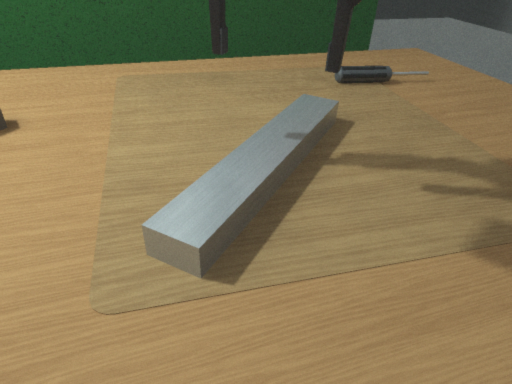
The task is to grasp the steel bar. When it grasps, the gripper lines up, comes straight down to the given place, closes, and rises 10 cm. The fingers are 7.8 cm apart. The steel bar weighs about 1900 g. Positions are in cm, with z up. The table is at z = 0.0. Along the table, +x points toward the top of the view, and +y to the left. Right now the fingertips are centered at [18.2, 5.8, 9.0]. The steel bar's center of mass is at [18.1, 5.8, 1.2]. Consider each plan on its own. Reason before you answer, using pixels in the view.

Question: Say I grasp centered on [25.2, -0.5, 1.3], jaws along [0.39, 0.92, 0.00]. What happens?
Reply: Open fingertips: [292, 116] and [369, 131]
Their height above the table: 1.3 cm
Way in: a finger hits the steel bar at [290, 107].
Answer: A finger hits the steel bar on the way in.

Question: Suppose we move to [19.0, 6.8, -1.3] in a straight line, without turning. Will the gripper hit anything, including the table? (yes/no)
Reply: Path of the gripper's tip: [273, 61] to [254, 177]
Height above the table: 9.0 cm to -1.3 cm
After 9.1 cm, a finger hits the table at [297, 178].
Answer: yes
